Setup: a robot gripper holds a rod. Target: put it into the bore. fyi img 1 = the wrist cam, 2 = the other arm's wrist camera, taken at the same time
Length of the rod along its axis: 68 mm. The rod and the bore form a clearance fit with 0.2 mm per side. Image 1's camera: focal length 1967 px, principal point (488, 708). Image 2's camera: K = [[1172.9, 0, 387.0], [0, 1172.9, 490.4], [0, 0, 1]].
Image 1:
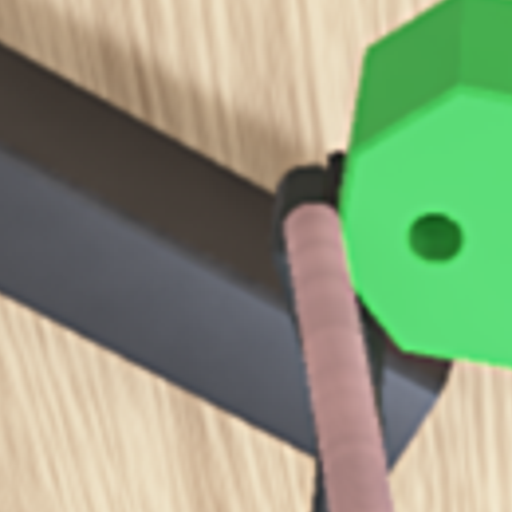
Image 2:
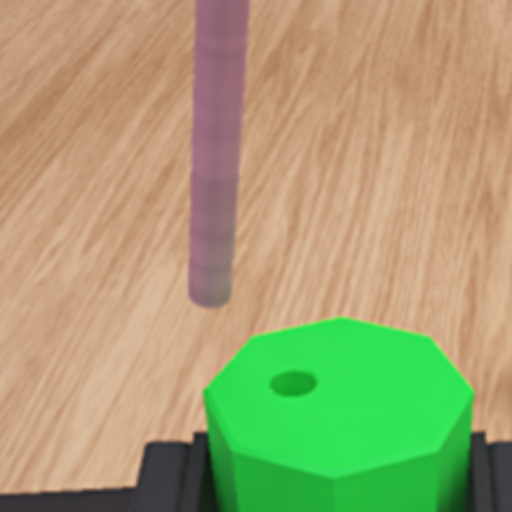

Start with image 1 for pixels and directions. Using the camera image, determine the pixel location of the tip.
(312, 227)

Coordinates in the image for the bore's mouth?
(434, 239)

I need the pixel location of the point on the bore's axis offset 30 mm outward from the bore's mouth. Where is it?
(423, 434)

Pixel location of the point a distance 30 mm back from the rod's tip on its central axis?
(354, 464)

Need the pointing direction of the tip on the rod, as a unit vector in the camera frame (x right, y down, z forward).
[-0.16, -0.76, 0.63]

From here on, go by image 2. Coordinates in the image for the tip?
(209, 294)

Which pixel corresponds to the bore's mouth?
(292, 381)

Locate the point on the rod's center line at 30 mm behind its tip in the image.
(221, 37)

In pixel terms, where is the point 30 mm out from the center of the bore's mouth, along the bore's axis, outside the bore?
(275, 114)

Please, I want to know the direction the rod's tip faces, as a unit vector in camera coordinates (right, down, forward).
[-0.15, 0.65, 0.75]

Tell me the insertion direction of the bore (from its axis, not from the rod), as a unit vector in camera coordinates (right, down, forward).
[0.00, 0.76, 0.65]

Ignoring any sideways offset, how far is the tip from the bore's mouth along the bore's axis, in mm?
6.8 mm

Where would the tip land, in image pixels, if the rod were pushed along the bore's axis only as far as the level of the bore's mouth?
(215, 346)

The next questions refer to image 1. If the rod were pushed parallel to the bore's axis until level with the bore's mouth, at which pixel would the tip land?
(318, 187)

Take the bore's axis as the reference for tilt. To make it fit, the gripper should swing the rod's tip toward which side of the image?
Right

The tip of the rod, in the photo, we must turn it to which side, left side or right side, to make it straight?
right

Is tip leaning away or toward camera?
toward

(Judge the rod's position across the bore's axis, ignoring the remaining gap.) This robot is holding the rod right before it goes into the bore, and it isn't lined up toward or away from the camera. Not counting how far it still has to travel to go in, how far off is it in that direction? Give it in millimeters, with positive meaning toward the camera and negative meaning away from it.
+3.7 mm

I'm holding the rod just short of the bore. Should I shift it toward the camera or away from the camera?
I should shift it away from the camera.

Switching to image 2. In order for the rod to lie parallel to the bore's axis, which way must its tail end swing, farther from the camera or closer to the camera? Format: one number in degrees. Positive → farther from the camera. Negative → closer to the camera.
+10

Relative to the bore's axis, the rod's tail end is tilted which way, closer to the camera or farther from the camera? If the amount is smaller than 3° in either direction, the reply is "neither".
closer
